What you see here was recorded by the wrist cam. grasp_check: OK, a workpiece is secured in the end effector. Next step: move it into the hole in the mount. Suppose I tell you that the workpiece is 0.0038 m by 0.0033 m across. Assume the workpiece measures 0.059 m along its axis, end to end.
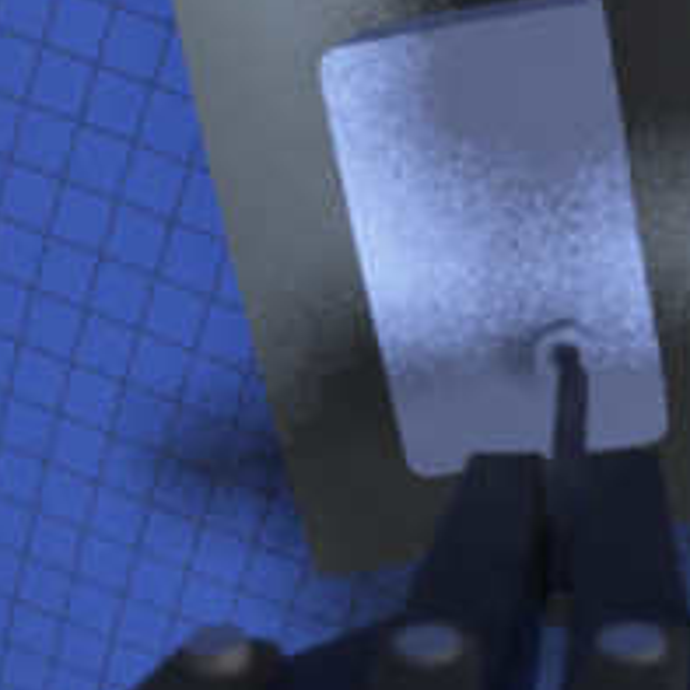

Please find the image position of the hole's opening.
[564, 357]
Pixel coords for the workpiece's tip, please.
[573, 375]
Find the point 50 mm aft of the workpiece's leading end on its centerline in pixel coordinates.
[562, 563]
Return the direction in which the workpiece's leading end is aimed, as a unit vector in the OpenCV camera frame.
[-0.04, -0.38, 0.92]
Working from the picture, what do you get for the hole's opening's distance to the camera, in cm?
18.4 cm
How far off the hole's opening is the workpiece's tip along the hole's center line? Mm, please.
7.3 mm
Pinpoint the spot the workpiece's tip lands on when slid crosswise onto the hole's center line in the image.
[562, 376]
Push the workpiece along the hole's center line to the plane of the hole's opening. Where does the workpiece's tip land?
[574, 355]
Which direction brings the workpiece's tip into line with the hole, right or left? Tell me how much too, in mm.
left, 1.3 mm
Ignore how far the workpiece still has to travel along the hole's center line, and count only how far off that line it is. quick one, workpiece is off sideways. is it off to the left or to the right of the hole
to the right
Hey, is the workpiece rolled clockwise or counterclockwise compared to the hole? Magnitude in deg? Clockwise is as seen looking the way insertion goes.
Can't tell exactly from this view: probably between 26° clockwise and 4° counterclockwise. I'd look again from closer, or from another side.
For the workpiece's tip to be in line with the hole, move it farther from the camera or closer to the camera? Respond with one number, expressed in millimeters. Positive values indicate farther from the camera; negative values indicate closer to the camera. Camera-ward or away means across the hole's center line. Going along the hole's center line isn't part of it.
0.3
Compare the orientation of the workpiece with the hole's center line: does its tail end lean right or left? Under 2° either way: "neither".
neither
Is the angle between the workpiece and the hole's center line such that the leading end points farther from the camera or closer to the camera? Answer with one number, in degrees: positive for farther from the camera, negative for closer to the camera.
0
